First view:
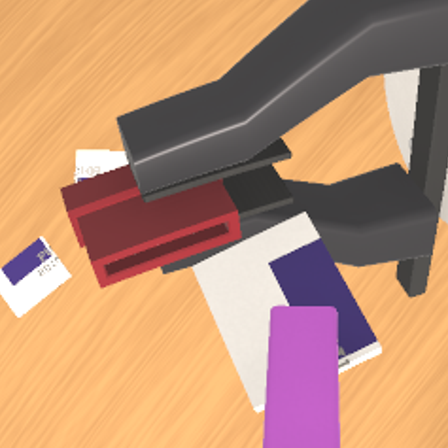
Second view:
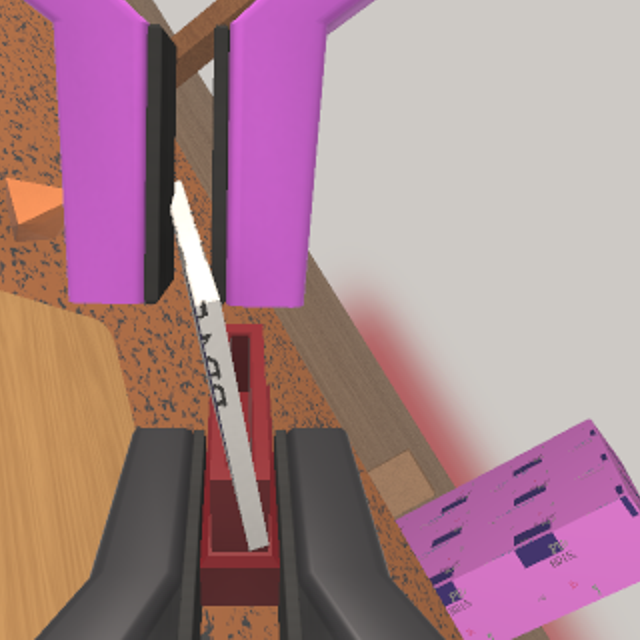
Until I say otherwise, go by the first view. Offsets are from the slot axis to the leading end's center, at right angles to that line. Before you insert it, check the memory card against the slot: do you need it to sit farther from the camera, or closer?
Closer

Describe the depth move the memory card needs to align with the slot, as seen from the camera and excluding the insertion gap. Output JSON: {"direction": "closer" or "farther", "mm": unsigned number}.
{"direction": "closer", "mm": 4}

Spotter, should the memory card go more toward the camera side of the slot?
Yes

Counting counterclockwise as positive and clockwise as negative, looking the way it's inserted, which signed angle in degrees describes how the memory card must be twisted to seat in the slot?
-13°

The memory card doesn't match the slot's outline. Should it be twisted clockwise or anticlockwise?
clockwise

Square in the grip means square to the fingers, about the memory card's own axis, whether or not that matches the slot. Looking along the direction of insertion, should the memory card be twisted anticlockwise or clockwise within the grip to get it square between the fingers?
clockwise

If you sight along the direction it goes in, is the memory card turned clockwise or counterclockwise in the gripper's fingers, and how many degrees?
Counterclockwise, 15 degrees

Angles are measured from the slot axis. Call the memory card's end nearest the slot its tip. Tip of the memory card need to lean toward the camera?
No

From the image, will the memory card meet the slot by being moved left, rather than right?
Yes

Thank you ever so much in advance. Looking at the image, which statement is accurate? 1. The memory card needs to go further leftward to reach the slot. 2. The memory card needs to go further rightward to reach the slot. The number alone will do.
1

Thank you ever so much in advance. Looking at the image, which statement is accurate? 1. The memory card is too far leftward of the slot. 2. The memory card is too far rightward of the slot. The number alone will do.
2
